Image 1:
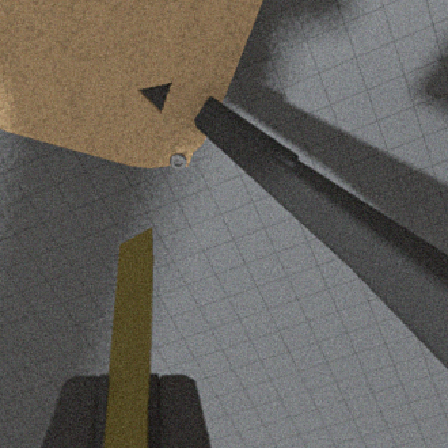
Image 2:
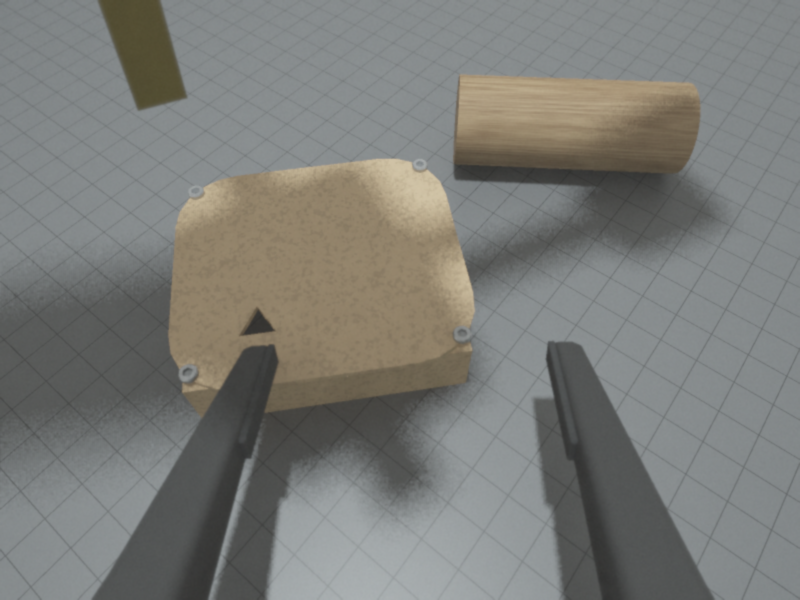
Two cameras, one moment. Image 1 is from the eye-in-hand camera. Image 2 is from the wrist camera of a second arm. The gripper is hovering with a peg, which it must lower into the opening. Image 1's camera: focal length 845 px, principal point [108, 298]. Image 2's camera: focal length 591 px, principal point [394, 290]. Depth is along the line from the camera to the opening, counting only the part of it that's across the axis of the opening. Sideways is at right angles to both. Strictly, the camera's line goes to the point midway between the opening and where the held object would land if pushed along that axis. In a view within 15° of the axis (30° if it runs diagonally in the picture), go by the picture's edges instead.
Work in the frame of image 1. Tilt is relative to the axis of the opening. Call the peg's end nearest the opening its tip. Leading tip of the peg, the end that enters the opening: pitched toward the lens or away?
Away
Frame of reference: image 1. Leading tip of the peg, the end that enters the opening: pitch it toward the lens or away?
Toward the lens
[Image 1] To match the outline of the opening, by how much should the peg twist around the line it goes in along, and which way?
Clockwise, 19°.
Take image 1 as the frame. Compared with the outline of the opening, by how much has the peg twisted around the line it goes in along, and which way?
Anticlockwise, 19°.
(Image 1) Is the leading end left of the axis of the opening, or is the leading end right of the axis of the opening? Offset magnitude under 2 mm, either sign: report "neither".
Left
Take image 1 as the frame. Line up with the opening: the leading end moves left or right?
Right
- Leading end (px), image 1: [142, 243]
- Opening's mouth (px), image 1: [156, 95]
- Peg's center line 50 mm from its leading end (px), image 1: [133, 413]
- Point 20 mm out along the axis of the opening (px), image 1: [156, 131]
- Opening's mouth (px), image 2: [257, 324]
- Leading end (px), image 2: [159, 96]
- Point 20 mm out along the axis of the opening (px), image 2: [238, 278]
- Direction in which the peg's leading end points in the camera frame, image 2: [-0.05, 0.58, 0.81]
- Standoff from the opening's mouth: 67.0 mm
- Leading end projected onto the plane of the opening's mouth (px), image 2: [251, 317]
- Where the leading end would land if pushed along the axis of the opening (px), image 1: [147, 98]
